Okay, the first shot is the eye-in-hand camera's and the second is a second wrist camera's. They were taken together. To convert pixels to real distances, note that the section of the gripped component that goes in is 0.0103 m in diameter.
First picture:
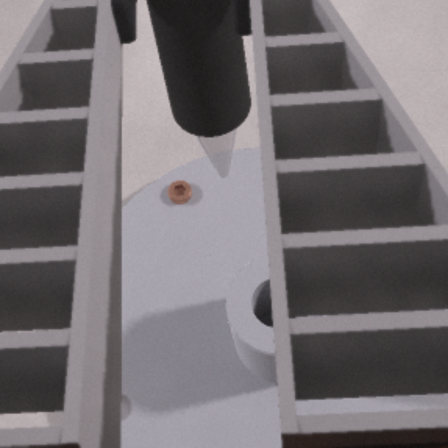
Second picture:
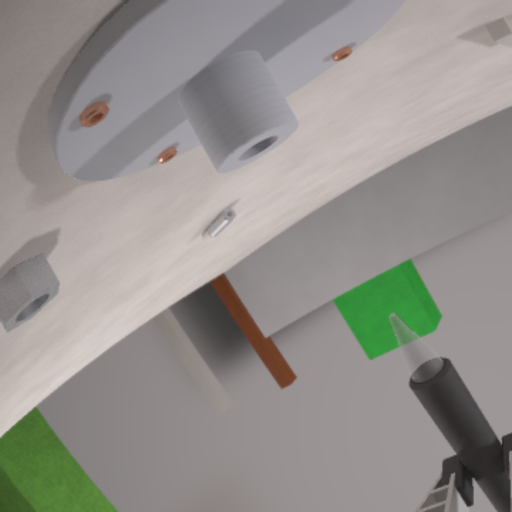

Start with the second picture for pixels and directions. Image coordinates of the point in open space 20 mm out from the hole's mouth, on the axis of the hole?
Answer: (295, 212)
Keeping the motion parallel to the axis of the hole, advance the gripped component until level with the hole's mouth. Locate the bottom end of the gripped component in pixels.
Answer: (287, 133)
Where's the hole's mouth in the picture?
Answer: (258, 148)
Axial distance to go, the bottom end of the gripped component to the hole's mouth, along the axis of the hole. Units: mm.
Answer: 57 mm
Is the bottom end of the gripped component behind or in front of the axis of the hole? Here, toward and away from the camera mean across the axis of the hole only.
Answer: behind
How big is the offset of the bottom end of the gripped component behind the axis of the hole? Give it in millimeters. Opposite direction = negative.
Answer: 3
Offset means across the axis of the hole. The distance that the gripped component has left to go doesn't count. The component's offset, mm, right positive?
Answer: 8 mm
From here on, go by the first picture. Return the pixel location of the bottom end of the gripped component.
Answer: (223, 173)
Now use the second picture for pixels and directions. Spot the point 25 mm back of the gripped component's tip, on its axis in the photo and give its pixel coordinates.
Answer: (435, 382)
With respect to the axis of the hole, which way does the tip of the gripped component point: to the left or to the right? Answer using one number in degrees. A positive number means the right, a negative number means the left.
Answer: -3
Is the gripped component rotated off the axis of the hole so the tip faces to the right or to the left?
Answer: left
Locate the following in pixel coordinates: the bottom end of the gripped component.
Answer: (392, 315)
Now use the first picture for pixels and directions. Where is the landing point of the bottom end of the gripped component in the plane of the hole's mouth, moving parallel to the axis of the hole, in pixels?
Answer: (246, 282)
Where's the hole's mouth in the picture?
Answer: (276, 302)
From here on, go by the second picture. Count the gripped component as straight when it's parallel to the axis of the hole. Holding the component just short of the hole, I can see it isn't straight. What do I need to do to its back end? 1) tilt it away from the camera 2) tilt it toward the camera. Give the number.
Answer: 2
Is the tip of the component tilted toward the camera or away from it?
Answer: toward
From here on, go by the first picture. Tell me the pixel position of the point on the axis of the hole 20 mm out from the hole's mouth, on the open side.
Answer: (271, 270)
